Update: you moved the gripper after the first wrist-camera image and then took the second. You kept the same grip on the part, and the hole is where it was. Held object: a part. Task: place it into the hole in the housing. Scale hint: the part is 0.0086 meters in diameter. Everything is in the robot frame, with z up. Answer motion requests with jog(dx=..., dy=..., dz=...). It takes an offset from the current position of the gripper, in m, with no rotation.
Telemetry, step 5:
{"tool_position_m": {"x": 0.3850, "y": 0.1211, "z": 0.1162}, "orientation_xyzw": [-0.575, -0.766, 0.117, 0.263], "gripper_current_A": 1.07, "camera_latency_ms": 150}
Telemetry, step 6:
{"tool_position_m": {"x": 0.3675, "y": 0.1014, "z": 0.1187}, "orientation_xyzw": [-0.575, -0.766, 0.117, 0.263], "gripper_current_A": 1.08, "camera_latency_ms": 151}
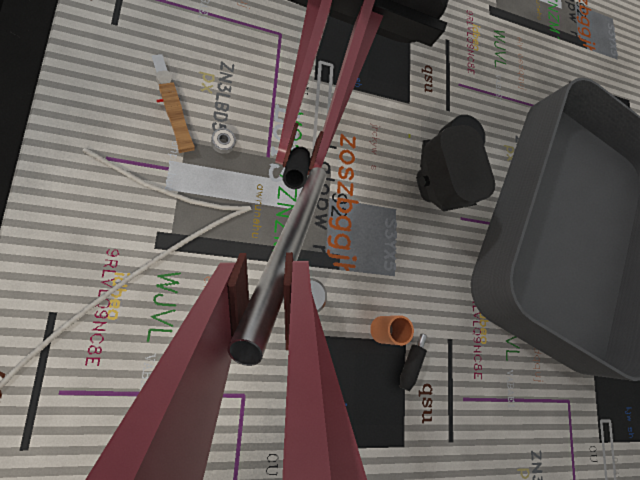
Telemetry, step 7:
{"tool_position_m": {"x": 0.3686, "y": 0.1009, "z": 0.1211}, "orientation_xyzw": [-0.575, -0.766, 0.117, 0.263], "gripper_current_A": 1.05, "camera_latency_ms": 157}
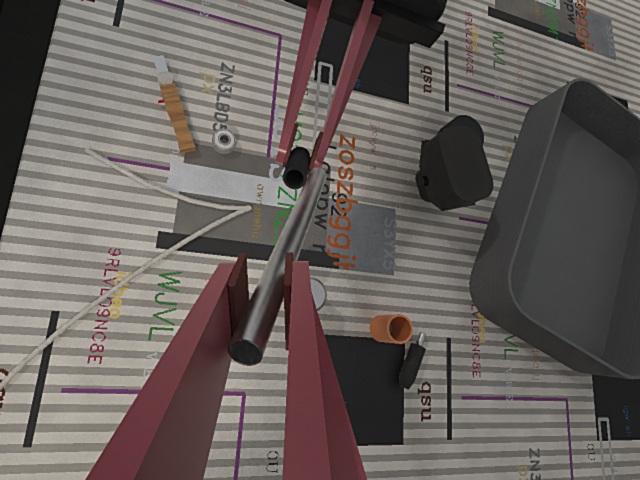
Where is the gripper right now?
{"x": 0.3686, "y": 0.1009, "z": 0.1211}
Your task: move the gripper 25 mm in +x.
jog(dx=0.0250, dy=0.0000, dz=0.0000)
